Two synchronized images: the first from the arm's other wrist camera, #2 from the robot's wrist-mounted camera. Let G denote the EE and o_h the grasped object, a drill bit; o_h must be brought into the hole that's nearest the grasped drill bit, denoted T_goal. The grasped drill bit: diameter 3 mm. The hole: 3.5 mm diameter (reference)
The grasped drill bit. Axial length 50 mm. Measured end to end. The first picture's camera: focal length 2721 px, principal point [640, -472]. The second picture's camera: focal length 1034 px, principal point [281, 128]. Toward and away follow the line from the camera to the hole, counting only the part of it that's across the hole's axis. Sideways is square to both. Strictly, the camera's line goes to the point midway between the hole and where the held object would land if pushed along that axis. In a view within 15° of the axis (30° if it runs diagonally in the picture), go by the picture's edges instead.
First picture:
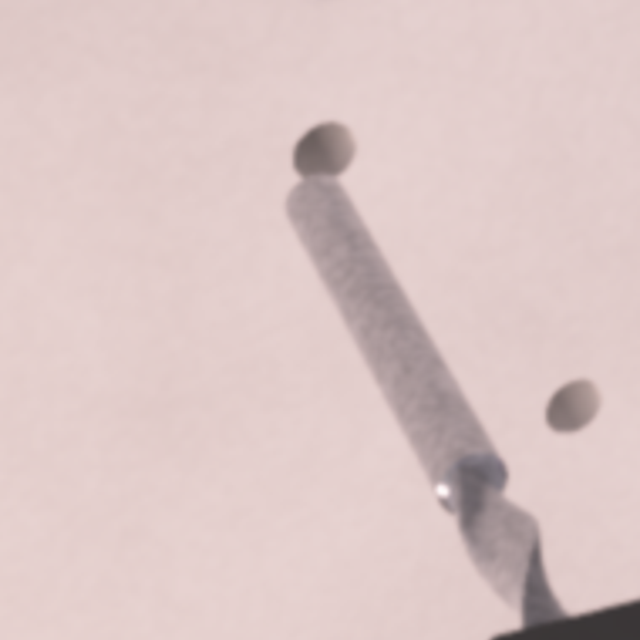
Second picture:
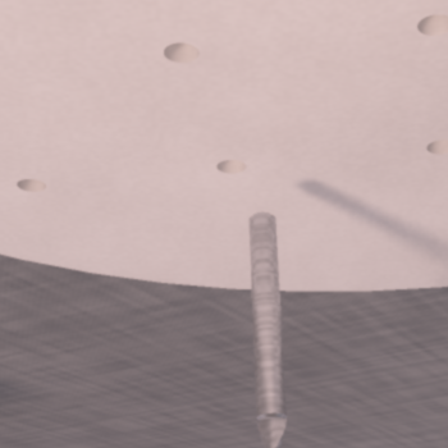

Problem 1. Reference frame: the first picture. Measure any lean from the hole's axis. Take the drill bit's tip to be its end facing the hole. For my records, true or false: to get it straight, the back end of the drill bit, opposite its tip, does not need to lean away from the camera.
False
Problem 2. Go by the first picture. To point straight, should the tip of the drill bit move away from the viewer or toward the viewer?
toward
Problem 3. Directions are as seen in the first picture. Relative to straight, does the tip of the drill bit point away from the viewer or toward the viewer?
away
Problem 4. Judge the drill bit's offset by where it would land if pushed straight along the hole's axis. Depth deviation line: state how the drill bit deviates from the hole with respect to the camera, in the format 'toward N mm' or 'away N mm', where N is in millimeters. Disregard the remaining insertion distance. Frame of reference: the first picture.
toward 3.5 mm
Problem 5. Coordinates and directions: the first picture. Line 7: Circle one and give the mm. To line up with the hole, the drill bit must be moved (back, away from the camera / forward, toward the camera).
Back, away from the camera, 3.5 mm
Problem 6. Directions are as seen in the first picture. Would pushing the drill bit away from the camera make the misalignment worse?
No
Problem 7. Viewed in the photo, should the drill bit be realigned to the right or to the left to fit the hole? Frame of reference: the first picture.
Right
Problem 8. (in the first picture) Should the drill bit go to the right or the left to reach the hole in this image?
The right
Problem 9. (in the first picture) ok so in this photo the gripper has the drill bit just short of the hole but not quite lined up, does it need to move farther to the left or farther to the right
farther to the right
